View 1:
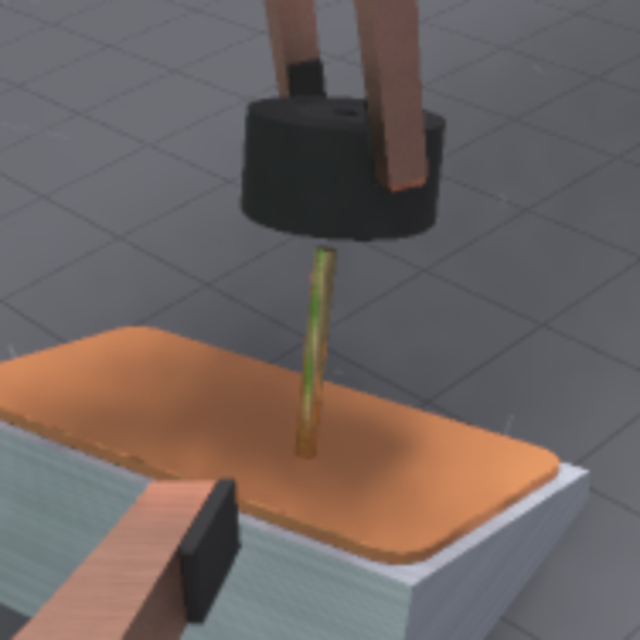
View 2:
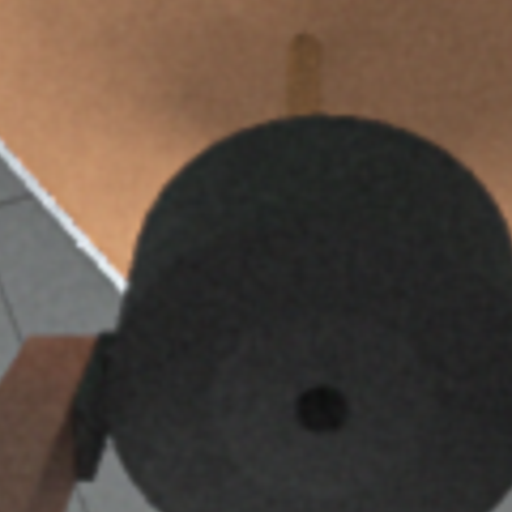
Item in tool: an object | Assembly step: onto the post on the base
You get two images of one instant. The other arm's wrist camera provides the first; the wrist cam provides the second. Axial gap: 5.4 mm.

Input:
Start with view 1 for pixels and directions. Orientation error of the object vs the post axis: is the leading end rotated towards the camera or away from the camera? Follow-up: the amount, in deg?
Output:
away, 1.1°
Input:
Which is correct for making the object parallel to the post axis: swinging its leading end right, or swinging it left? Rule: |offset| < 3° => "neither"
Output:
neither
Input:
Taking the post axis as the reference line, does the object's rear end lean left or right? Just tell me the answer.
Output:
left
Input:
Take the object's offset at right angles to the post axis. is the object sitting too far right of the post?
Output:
yes
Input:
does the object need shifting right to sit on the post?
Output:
no
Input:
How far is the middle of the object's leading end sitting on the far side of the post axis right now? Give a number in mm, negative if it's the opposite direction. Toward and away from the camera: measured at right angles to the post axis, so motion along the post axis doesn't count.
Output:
3.3
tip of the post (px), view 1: (325, 248)
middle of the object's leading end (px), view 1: (337, 216)
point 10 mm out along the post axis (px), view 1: (331, 195)
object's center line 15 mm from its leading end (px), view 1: (344, 136)
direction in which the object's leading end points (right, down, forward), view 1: [-0.11, 0.93, 0.34]
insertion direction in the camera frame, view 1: [-0.14, 0.94, 0.32]
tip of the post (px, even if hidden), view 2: (299, 229)
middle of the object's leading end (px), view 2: (324, 285)
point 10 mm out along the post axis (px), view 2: (297, 288)
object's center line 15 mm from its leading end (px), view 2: (323, 378)
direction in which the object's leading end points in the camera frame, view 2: [0.02, -0.51, 0.86]
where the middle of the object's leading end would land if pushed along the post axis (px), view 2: (324, 253)
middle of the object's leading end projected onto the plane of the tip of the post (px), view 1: (334, 245)
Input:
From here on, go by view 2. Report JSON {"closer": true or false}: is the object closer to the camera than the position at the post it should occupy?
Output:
{"closer": false}
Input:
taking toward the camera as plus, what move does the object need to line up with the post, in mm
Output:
+2.7 mm
